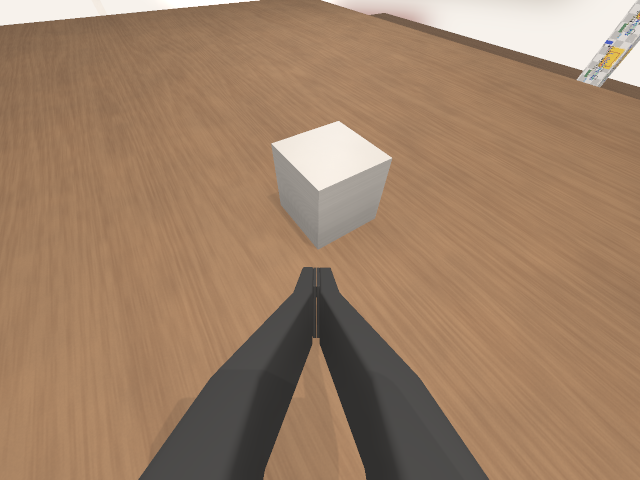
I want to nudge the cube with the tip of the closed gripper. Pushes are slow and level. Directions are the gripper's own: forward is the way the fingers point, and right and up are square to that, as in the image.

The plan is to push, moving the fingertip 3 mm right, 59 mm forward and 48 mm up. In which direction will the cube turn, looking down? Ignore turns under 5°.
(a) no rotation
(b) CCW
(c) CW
c

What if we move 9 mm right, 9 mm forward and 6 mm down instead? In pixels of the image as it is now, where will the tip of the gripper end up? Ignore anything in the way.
[333, 294]

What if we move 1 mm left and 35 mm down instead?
[314, 350]

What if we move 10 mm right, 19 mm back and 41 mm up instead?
[342, 212]

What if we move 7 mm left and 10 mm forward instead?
[302, 281]
